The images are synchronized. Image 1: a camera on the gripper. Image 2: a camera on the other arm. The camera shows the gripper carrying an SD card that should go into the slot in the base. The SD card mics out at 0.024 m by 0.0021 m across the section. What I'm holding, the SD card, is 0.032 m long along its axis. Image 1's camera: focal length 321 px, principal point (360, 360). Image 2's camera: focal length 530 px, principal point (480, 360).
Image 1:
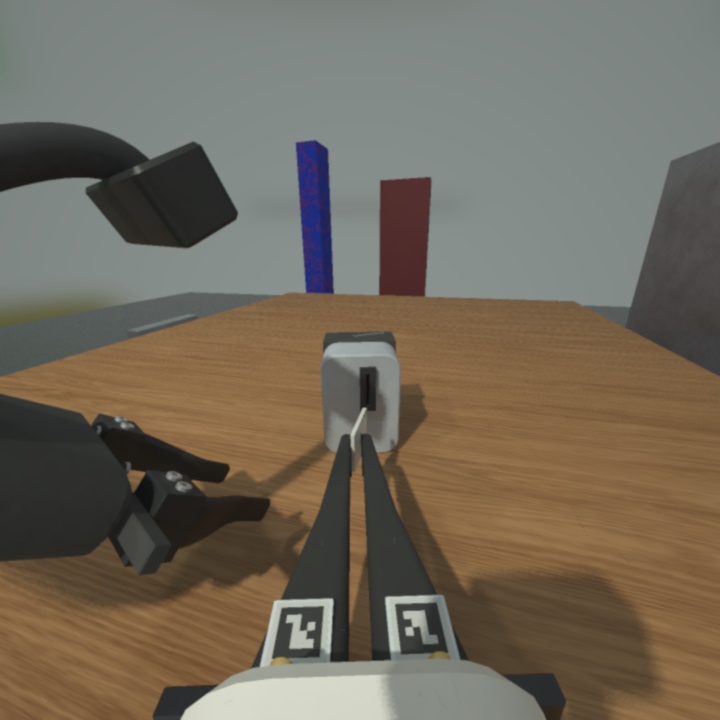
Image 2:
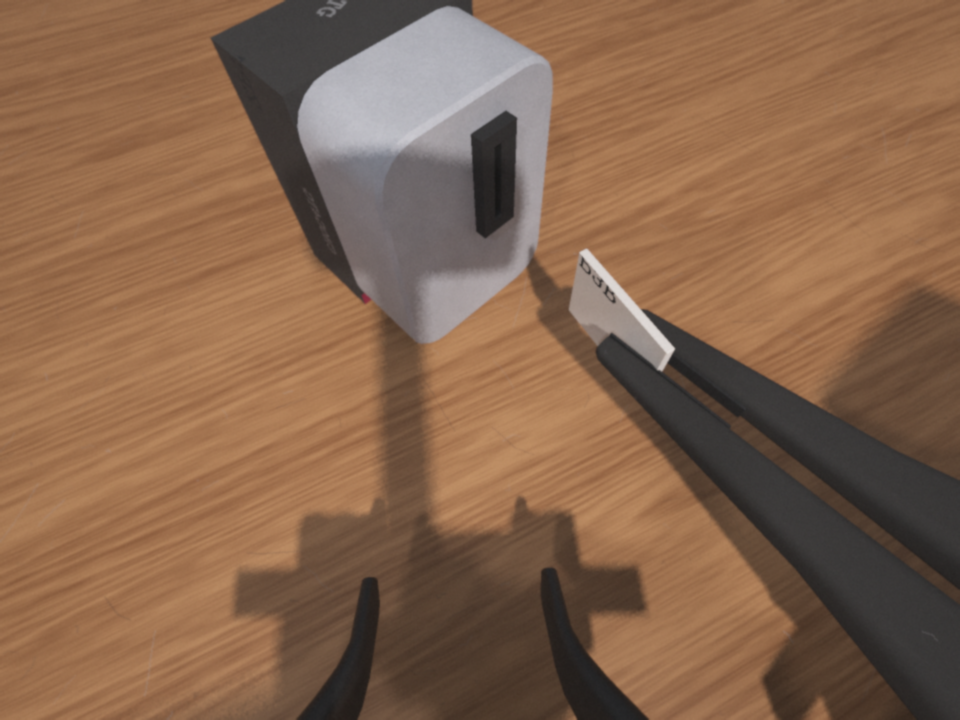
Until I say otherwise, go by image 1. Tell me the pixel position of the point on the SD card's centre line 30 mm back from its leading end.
(353, 452)
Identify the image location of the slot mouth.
(368, 390)
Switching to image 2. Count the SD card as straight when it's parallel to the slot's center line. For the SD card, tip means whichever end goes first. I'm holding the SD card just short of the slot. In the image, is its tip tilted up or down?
Up
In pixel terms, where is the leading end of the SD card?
(576, 281)
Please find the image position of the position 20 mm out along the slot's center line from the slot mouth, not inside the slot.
(556, 224)
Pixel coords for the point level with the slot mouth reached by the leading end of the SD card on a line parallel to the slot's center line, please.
(490, 215)
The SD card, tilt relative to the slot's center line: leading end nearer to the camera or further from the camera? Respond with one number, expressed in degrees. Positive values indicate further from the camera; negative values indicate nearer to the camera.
9
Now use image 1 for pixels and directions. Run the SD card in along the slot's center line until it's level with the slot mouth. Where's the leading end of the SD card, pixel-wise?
(363, 401)
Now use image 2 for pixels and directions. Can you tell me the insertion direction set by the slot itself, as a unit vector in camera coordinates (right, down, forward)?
[-0.69, -0.63, 0.36]
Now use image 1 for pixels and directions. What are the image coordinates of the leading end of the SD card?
(364, 424)
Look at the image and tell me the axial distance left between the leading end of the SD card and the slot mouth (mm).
32 mm
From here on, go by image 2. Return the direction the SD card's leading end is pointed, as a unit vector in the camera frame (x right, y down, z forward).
[-0.49, -0.75, 0.43]
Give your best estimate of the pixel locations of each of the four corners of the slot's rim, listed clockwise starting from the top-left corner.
(496, 148), (503, 143), (502, 214), (496, 218)
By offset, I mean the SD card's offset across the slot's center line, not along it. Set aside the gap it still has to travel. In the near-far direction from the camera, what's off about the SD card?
It's too far from the camera.
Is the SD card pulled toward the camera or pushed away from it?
pushed
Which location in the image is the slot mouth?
(499, 183)
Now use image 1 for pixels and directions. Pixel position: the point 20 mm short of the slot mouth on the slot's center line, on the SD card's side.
(369, 403)
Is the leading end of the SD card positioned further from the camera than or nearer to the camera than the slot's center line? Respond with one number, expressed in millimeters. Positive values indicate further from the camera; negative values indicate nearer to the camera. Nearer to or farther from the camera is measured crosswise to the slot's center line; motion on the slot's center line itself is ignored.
9
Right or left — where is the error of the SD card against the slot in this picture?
Left
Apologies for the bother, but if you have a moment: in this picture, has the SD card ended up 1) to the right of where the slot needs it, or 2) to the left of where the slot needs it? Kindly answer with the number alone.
2
